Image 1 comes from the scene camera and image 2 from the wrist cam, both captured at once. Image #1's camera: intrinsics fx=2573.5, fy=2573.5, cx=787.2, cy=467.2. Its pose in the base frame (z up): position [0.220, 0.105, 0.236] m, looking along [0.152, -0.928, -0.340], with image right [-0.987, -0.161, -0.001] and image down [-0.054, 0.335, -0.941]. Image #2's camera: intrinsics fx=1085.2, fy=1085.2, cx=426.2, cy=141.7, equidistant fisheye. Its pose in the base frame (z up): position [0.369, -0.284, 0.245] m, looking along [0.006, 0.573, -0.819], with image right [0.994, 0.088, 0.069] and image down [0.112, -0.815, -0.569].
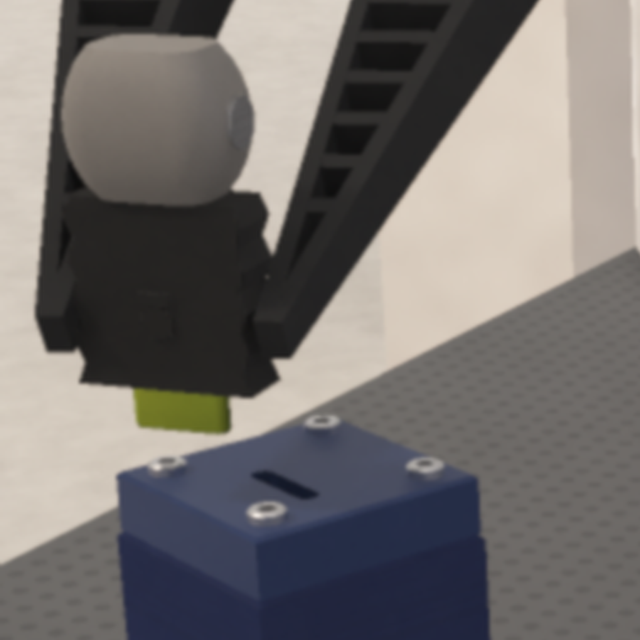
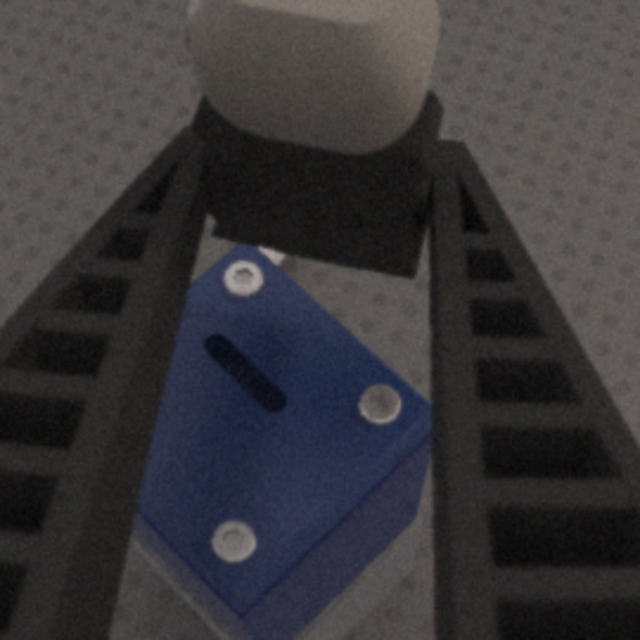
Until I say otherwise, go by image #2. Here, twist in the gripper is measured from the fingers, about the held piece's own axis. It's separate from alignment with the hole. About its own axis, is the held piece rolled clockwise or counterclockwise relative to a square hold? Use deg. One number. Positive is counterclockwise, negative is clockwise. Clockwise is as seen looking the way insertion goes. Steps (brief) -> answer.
Across its leading end, its midline runs from (272, 242) to (370, 263)
Square in the fingers, that would run from (270, 250) to (372, 255)
So it's rolled about 10° clockwise
=> -10
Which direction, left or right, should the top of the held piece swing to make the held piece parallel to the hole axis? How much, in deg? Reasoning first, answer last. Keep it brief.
Leading end at (321, 253)
30 mm back along its center line: (317, 120)
If it were straight, that would be at (317, 119)
The difference has a component of 0.4 px left
At about 9.16 px/mm, that's 0.4 / 9.16 = 0.0 mm
Its top leans asin(0.0 / 30) = 0° that way
=> 0°
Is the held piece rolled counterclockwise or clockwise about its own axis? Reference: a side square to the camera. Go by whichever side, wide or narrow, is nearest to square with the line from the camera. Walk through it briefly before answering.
Across its leading end, its midline runs from (272, 242) to (370, 263)
Square to the camera, that would run from (270, 254) to (372, 251)
So it's rolled about 15° clockwise
=> clockwise
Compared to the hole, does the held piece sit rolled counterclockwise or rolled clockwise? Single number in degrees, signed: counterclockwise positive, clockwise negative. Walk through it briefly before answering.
Across its leading end, its midline runs from (272, 242) to (370, 263)
Matched to the hole, that would run from (286, 221) to (357, 285)
So it's rolled about 32° counterclockwise
=> 32
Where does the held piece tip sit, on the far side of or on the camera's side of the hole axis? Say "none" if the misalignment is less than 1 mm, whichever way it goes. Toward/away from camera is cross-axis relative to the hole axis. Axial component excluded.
far side
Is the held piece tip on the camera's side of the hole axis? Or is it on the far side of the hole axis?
far side
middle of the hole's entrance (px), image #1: (284, 484)
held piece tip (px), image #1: (184, 428)
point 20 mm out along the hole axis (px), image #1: (275, 353)
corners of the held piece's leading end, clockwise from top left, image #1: (135, 427), (145, 421), (232, 429), (223, 435)
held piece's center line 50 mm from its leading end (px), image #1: (154, 71)
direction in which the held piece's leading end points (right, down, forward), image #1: [0.00, 0.94, 0.34]
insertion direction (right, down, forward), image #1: [0.00, 0.94, 0.34]
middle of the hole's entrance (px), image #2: (244, 372)
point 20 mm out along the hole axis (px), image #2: (231, 309)
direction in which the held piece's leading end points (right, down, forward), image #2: [-0.07, 0.57, 0.82]
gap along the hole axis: 12.6 mm
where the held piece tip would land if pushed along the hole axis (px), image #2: (322, 295)
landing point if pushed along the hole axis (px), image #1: (191, 513)
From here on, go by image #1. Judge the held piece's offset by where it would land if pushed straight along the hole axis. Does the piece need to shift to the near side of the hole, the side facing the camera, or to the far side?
far
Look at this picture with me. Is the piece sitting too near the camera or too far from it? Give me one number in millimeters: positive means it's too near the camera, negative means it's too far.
+8.8 mm
